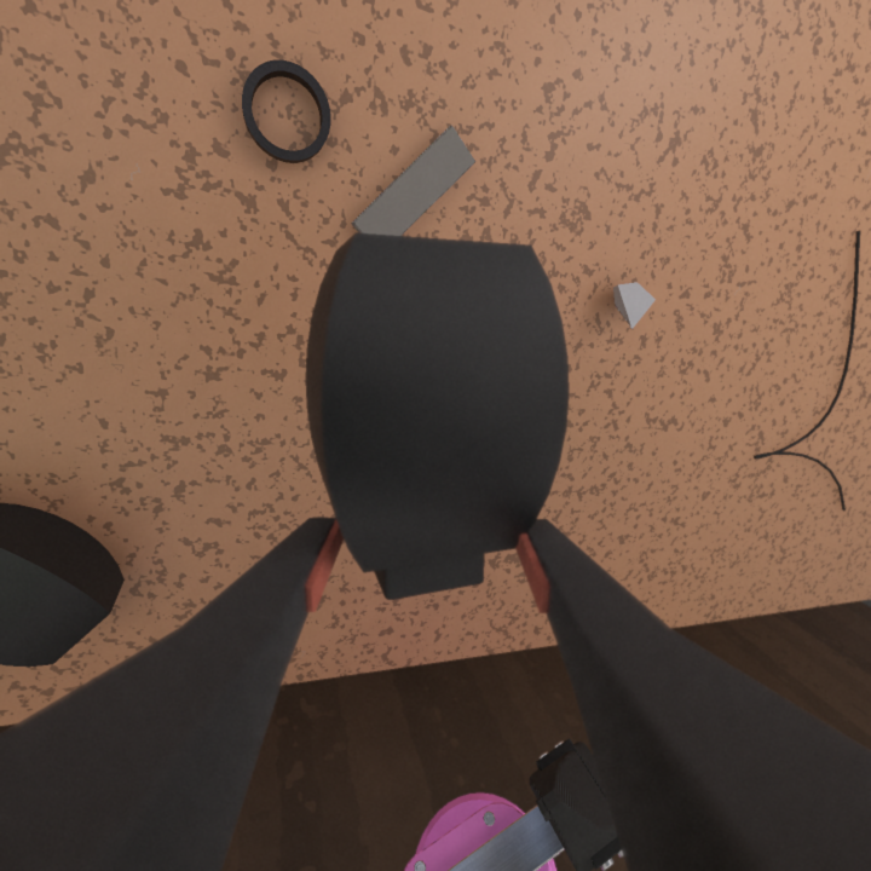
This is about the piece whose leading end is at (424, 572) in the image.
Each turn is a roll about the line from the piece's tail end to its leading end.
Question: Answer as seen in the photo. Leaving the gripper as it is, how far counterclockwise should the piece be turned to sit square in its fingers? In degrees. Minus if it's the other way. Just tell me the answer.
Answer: -18.4
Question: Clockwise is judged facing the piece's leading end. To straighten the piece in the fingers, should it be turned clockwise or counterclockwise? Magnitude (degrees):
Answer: 18.4° counterclockwise
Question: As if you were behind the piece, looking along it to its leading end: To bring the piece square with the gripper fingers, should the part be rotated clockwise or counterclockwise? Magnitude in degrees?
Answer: 18.4° clockwise
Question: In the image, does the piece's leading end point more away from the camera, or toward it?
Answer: Away
